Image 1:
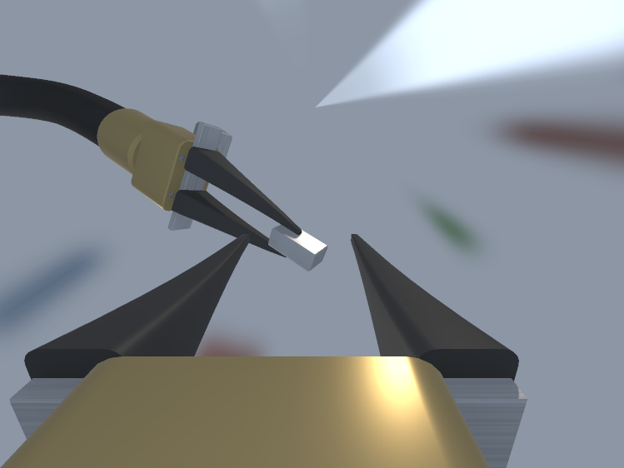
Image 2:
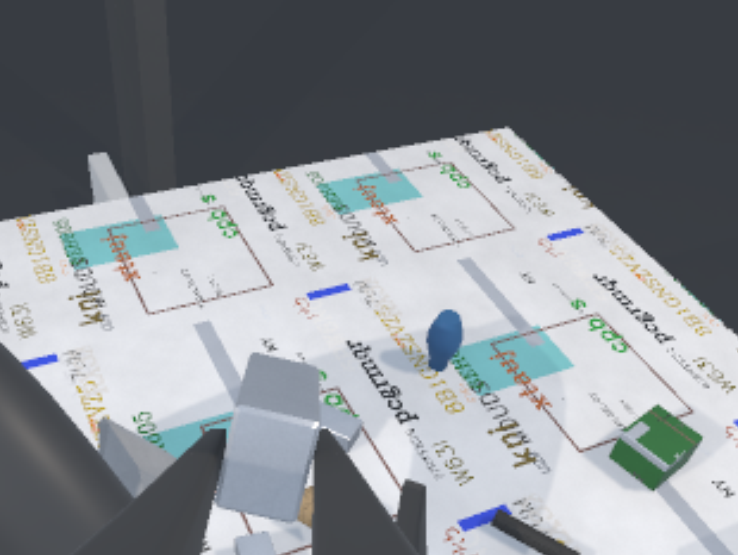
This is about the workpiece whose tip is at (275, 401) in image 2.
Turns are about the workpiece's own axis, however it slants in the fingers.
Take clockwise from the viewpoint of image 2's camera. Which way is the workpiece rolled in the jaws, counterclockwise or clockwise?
clockwise
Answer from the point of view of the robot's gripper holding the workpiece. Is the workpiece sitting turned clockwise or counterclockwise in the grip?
clockwise
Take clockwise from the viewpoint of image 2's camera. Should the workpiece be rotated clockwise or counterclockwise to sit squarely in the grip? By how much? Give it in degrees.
13° counterclockwise
